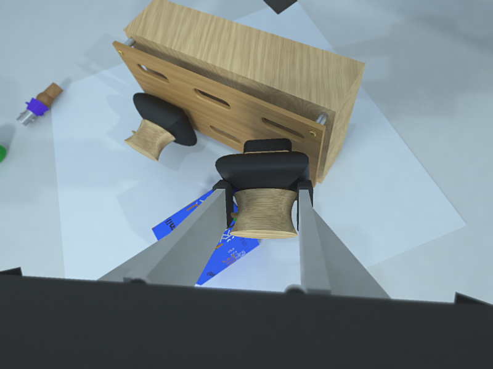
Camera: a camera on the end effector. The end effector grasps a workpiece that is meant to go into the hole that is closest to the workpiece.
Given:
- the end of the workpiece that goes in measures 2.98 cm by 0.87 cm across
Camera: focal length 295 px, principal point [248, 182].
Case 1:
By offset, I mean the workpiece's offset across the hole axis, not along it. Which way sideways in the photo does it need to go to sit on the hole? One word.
right
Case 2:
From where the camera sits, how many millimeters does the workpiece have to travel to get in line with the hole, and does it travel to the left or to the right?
3.0 mm, to the right
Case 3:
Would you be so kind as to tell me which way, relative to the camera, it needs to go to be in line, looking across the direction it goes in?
Toward the camera
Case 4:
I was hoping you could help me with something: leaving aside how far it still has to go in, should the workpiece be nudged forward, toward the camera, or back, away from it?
forward
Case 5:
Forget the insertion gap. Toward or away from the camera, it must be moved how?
Toward the camera
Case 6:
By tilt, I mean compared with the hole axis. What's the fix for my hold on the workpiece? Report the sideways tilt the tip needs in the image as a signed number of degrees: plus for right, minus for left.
26°
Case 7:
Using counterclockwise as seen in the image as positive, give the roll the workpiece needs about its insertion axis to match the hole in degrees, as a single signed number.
-4
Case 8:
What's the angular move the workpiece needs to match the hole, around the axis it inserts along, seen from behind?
4 degrees clockwise
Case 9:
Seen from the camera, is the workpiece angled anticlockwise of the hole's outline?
Yes
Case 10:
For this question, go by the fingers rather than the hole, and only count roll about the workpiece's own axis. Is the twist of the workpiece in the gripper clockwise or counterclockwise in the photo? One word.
counterclockwise
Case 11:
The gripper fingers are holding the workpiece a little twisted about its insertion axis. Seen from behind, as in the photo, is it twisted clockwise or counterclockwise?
Counterclockwise
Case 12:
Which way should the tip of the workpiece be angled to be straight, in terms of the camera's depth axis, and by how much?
Toward the camera, 12°
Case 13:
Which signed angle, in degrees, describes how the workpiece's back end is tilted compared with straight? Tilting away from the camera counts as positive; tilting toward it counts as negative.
-12°
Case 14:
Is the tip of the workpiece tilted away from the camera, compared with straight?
Yes
